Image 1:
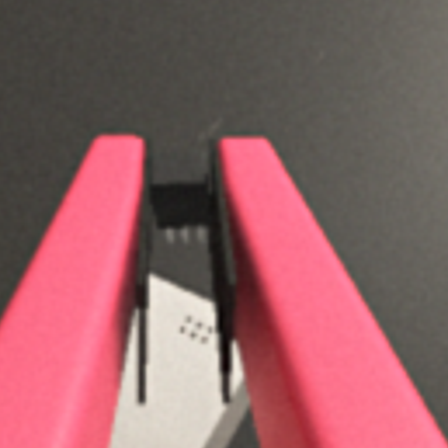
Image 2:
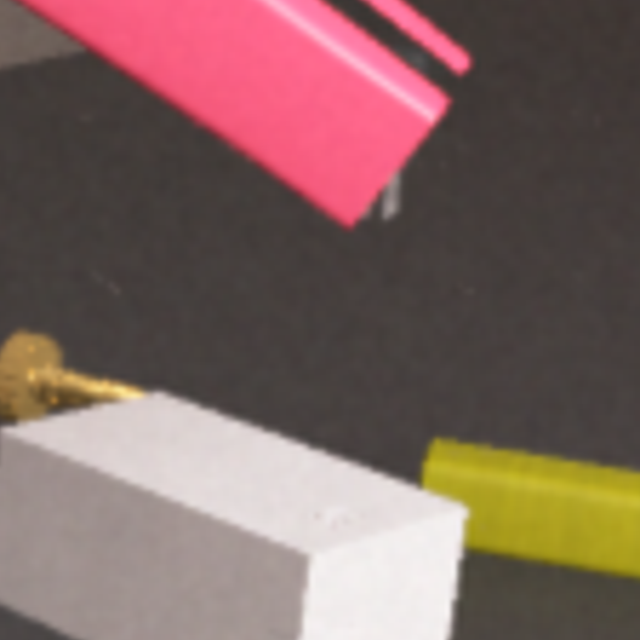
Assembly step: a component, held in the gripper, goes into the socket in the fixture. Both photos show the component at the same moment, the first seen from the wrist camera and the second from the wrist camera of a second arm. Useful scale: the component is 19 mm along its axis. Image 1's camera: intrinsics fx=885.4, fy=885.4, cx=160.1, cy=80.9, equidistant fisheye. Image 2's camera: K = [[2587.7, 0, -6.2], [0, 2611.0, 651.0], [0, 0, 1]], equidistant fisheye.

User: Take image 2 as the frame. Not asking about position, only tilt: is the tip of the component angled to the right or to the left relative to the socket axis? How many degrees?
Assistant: Can't tell exactly from this view: probably between 19° left and 11° right. A closer look or another angle would help.
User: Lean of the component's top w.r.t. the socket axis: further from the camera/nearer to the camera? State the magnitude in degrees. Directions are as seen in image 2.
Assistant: Hard to tell from this view: probably between 18° nearer and 12° further. A closer look or another angle would help.
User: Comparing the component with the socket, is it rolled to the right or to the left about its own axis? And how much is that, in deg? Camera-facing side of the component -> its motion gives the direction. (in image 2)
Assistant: Can't tell exactly from this view: somewhere between 5° right and 34° right. A closer look or another angle would help.
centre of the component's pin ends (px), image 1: (186, 232)
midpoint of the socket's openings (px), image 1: (195, 330)
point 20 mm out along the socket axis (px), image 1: (189, 286)
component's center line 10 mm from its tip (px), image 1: (181, 201)
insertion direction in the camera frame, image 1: [0.09, 0.64, 0.76]
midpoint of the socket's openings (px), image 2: (337, 516)
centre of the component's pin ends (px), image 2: (378, 213)
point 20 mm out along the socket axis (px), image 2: (356, 361)
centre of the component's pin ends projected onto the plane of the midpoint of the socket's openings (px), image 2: (341, 519)
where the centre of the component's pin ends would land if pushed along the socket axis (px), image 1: (198, 327)
